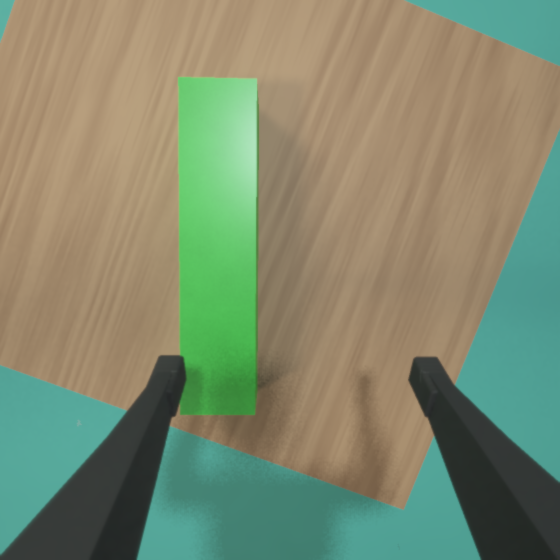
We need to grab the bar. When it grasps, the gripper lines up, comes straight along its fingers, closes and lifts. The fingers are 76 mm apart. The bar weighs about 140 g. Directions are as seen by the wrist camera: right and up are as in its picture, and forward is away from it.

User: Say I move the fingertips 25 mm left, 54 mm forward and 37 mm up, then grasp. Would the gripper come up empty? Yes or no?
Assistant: No

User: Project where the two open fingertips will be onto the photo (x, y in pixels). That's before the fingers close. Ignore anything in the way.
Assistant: [163, 263] and [320, 265]

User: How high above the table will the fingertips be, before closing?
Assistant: 16 mm

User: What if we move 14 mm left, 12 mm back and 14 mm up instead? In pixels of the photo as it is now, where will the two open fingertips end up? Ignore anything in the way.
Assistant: [128, 332] and [378, 333]

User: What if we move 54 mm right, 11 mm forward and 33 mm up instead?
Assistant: [342, 269] and [545, 272]

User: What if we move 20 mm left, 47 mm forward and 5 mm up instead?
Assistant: [169, 332] and [332, 333]

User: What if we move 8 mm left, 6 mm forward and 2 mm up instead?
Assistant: [168, 356] and [381, 357]
